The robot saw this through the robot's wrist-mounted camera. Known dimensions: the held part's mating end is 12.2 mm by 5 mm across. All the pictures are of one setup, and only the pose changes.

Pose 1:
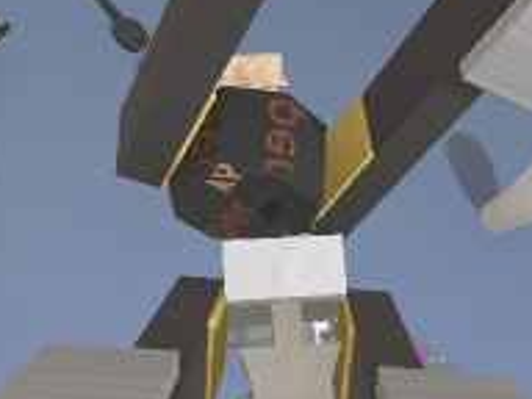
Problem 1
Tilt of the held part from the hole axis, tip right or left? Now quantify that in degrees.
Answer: left, 7°
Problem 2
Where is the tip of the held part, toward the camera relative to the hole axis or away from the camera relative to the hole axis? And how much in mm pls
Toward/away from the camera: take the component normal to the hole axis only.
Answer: away, 1.1 mm

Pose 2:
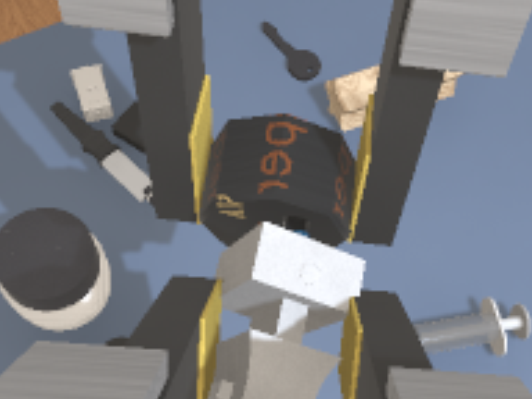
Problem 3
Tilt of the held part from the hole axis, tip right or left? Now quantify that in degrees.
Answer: right, 4°
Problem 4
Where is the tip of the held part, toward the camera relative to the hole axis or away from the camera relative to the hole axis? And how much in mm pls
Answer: toward, 3.0 mm

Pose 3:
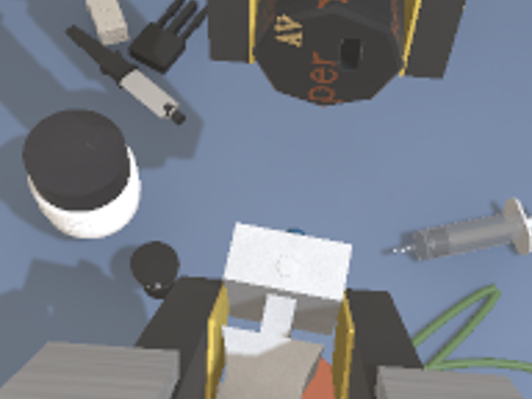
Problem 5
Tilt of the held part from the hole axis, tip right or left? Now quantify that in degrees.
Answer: right, 7°
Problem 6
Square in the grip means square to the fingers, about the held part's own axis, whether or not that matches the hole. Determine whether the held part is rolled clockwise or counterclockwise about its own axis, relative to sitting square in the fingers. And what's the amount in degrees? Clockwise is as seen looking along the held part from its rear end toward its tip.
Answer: 0°
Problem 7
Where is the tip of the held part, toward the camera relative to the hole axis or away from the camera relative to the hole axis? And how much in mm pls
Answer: away, 9.3 mm

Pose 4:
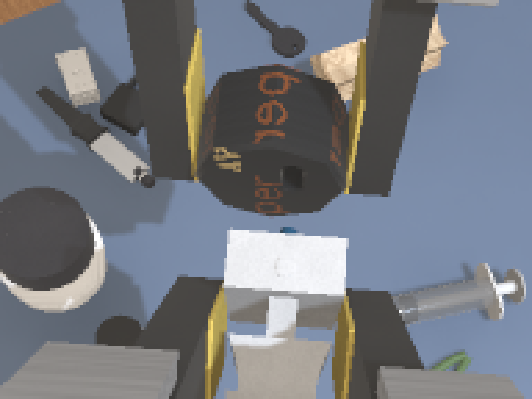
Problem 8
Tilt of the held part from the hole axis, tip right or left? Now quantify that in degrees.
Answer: 0°
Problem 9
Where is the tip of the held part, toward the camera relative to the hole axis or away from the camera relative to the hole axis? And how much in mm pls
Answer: 0.0 mm
